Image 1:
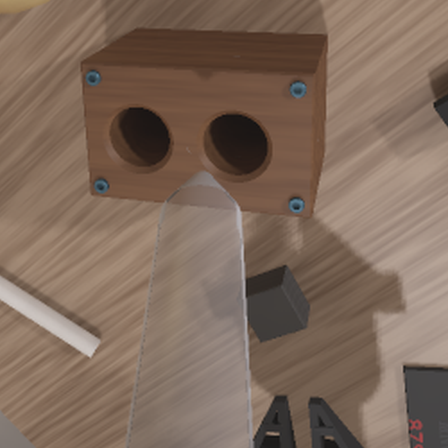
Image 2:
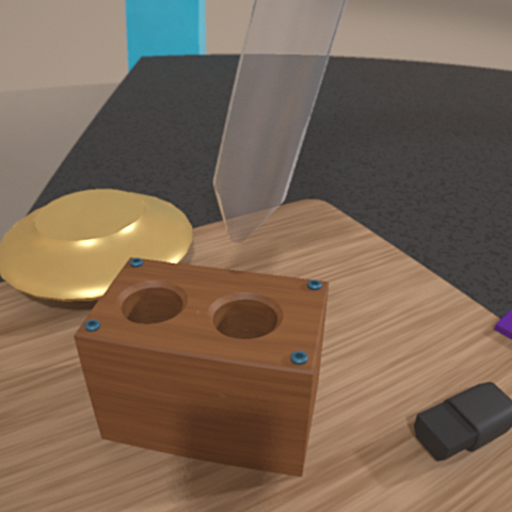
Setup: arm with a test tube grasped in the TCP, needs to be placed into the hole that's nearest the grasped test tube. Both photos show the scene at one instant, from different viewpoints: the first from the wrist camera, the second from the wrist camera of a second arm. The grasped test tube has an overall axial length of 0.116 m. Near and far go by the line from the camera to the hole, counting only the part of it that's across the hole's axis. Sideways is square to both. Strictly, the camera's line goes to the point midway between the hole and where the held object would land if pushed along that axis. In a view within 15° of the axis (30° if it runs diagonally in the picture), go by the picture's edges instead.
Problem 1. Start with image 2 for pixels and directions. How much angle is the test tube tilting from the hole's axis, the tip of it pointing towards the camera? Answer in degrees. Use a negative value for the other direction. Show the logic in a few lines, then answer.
If it were straight, the test tube would be seen about 60° from end-on
It's seen about 51° from end-on
Its back end leans 60 - 51 = 9° nearer to the camera, so its tip points further from the camera
=> -9
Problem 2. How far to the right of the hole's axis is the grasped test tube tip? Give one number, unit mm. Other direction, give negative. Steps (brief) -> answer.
Tip at (236, 237), hole at (245, 314)
Gap along the axis ≈ 30.9 mm
Pushed straight in, it lands at (237, 309)
Its miss has a component of 7.4 px to the left
Scale that way ≈ 2.7 px/mm
Offset = 7.4 / 2.7 = 2.7 mm
=> -2.7
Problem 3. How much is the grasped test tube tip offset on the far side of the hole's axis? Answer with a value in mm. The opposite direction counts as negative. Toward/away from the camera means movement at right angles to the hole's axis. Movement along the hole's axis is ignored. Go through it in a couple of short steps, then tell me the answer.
Image 2: tip at (236, 237), hole at (245, 314)
Image 1: tip at (202, 178), hole at (233, 147)
Let g be the gap along the axis, d the offset away from image 2's camera, and s the offset to the right in image 2
s ≈ -2.7 mm
In image 2 it looks 26.1 mm out along the axis: 0.79 g + 0.61 d + 0.01 s = 26.1
In image 1 it looks 13.4 mm out along the axis: 0.45 g - 0.68 d - 0.58 s = 13.4
Solving: g = 30.8 mm, d = 3.0 mm
=> 3.0
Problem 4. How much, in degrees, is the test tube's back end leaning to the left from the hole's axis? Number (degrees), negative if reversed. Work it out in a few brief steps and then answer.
Tip at (236, 237)
50 mm back along its center line: (270, 107)
If it were straight, that would be at (236, 94)
The difference has a component of 33.4 px to the right
At about 3.39 px/mm, that's 33.4 / 3.39 = 9.9 mm
Its back end leans asin(9.9 / 50) = 11° that way, so its tip points to the left
=> -11
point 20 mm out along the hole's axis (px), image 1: (220, 170)
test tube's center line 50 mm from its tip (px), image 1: (196, 293)
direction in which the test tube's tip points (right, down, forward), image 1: [0.00, -0.37, 0.93]
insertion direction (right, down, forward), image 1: [0.23, -0.26, 0.94]
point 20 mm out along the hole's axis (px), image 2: (244, 268)
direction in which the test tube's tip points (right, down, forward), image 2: [-0.24, 0.73, 0.65]
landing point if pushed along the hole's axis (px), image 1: (224, 140)
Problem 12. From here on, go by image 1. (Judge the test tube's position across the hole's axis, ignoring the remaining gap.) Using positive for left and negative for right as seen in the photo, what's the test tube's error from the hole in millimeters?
+3.9 mm
